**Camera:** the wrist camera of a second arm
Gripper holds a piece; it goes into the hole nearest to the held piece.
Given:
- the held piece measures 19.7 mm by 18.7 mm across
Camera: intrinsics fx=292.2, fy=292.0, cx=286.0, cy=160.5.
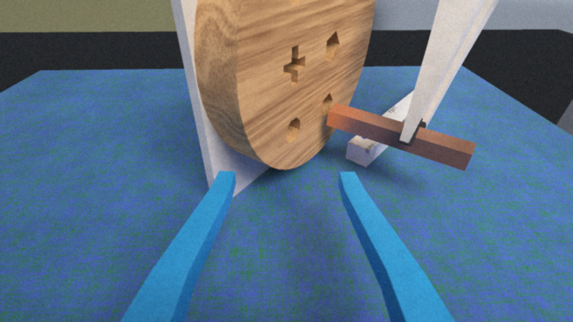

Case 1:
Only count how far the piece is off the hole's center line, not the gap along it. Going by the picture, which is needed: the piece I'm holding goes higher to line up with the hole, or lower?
higher
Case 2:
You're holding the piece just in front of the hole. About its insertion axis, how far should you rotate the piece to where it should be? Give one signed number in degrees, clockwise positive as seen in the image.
-7°
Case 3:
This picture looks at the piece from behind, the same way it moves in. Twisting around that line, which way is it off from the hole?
Clockwise.
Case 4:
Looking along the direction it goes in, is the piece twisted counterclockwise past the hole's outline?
No.
